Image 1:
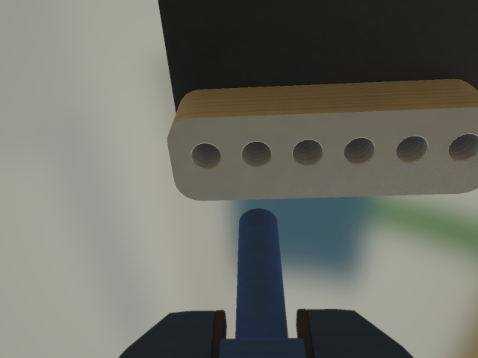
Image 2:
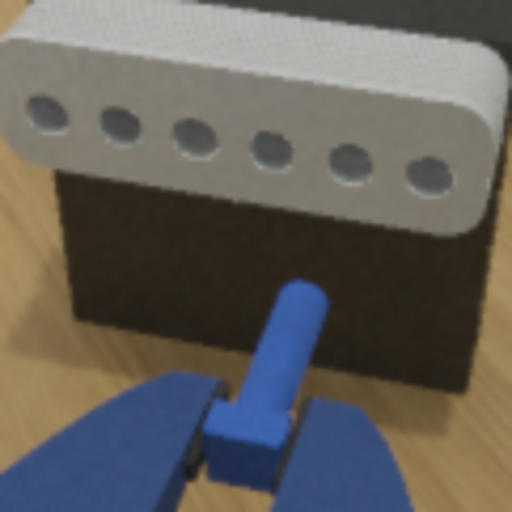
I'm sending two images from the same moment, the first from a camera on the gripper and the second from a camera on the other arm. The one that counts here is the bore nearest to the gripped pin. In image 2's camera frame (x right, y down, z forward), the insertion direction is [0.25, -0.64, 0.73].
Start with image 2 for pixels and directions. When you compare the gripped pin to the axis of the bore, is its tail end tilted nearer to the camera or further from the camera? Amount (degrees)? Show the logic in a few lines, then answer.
Leading end at (305, 297)
30 mm back along its center line: (264, 405)
If it were straight, that would be at (264, 405)
The difference has a component of 0.0 px nearer to the camera
At about 3.73 px/mm, that's 0.0 / 3.73 = 0.0 mm
Its tail end leans asin(0.0 / 30) = 0° that way
So: 0 degrees
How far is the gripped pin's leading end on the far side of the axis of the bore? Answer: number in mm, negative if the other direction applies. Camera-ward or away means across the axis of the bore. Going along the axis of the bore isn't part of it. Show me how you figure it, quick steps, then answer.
Image 2: leading end at (305, 297), bore at (349, 164)
Image 1: leading end at (258, 219), bore at (256, 155)
Let g be the gap along the axis, d the offset away from image 2's camera, and s the offset to the right in image 2
s ≈ 1.3 mm
In image 2 it looks 27.0 mm out along the axis: 0.6 g + 0.8 d = 27.0
In image 1 it looks 16.4 mm out along the axis: 0.52 g - 0.83 d - 0.22 s = 16.4
Solving: g = 39.1 mm, d = 4.4 mm
So: 4.4
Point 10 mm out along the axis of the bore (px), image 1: (257, 171)
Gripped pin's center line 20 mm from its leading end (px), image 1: (259, 283)
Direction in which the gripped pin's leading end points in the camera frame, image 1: [0.02, -0.57, 0.82]
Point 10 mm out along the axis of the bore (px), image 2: (339, 191)
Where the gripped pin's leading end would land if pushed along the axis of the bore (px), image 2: (349, 182)
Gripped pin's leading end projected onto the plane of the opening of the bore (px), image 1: (255, 143)
